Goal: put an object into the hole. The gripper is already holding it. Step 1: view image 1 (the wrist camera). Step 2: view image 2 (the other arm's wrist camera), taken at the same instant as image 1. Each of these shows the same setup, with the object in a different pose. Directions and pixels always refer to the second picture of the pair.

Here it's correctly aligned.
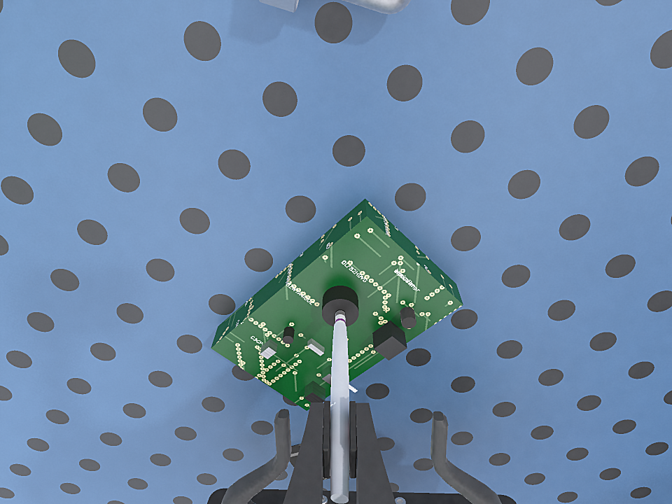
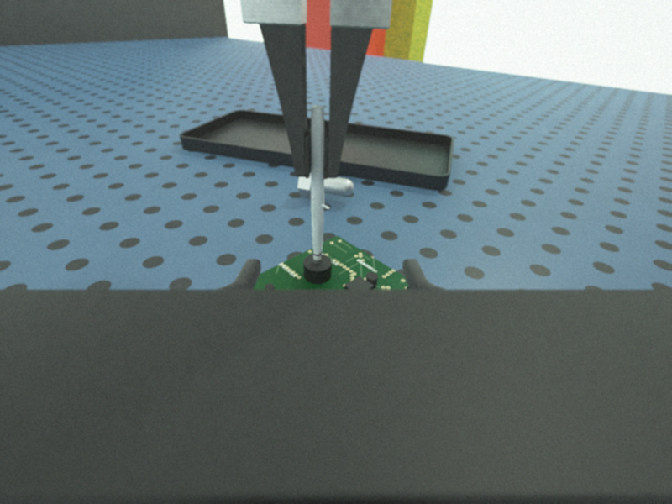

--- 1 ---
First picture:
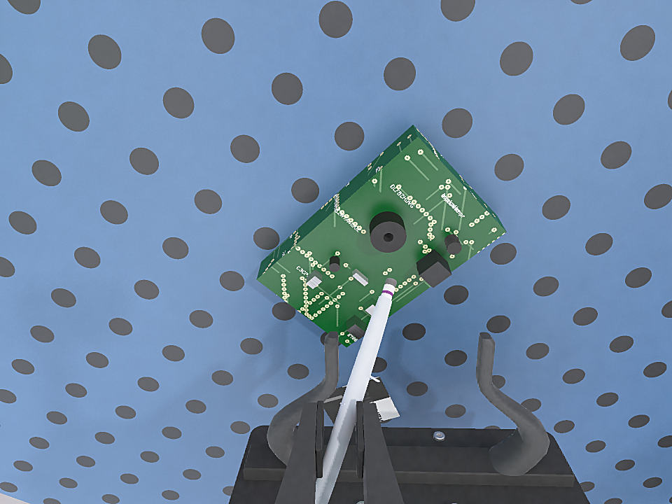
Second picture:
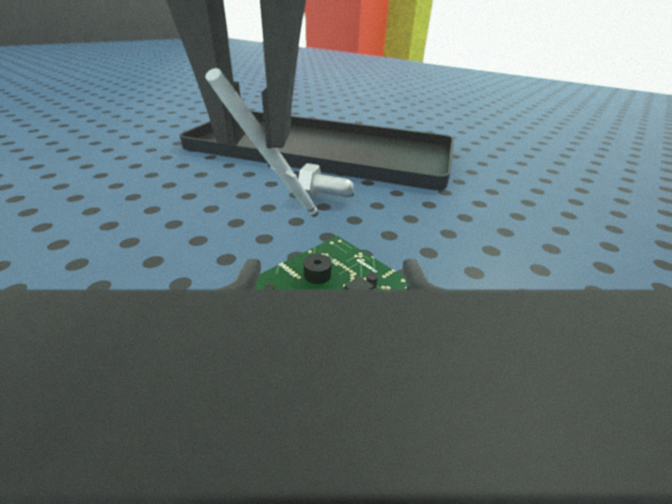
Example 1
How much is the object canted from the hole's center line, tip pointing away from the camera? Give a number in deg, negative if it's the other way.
+28

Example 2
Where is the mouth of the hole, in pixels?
[317, 262]

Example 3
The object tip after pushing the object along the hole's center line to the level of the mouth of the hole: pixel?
[315, 262]

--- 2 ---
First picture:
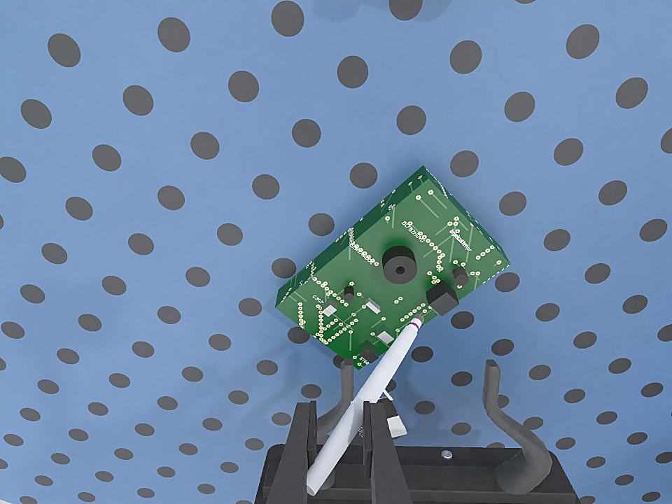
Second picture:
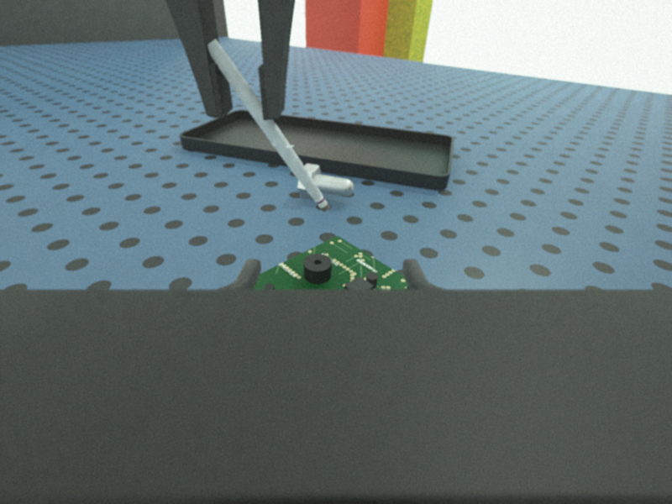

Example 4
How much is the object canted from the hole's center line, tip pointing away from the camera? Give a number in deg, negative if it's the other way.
+5

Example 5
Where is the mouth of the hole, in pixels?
[317, 262]

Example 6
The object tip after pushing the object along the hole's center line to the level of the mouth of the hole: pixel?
[325, 263]
